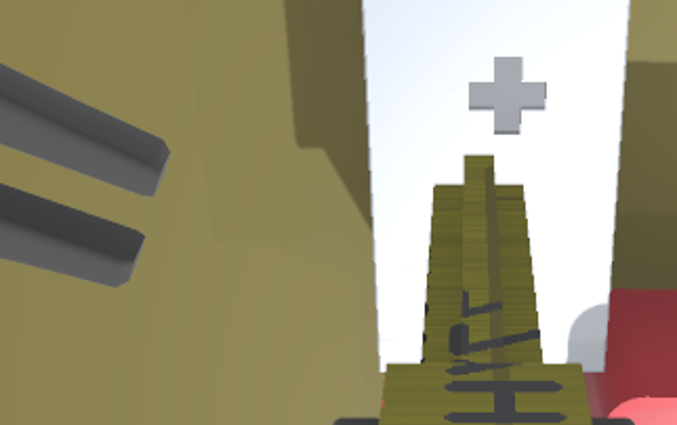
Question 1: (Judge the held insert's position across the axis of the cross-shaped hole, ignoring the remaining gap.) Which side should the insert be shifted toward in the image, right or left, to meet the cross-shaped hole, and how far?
Right, 5.3 mm
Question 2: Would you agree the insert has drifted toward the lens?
No
